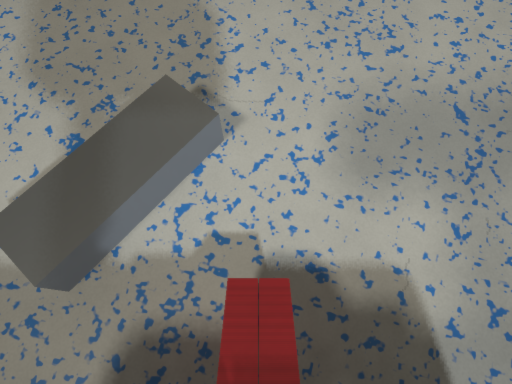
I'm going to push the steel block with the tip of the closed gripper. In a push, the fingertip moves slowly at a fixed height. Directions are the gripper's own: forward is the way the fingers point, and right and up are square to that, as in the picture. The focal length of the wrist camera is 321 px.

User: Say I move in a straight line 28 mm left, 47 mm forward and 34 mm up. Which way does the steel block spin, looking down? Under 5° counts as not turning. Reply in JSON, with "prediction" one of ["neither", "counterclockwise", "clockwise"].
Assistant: {"prediction": "counterclockwise"}

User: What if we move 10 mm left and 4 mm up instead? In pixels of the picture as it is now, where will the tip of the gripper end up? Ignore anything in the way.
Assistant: (221, 293)
